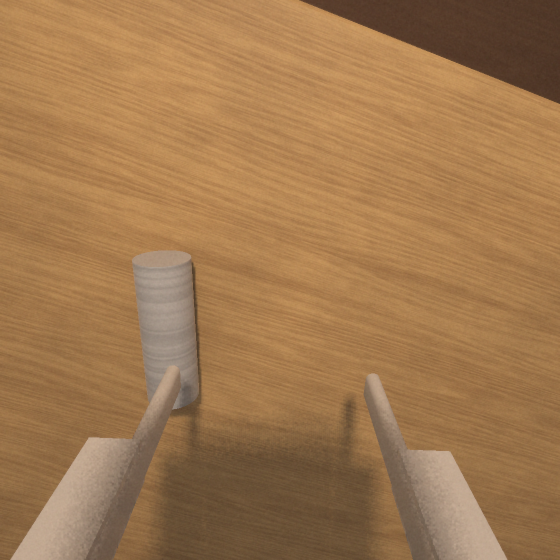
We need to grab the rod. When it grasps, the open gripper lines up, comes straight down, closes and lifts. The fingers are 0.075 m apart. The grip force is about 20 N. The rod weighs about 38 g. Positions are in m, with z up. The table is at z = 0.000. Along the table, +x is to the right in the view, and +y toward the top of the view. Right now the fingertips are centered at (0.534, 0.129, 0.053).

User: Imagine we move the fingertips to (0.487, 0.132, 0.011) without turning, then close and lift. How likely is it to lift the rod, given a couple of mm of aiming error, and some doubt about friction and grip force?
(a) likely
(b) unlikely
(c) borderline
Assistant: a

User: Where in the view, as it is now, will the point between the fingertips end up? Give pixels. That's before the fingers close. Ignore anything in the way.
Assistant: (180, 327)

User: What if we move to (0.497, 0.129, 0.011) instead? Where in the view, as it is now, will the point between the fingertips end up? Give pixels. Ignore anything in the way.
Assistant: (202, 332)

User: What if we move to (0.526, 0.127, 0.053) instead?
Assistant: (252, 385)

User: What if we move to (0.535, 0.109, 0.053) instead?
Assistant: (273, 421)
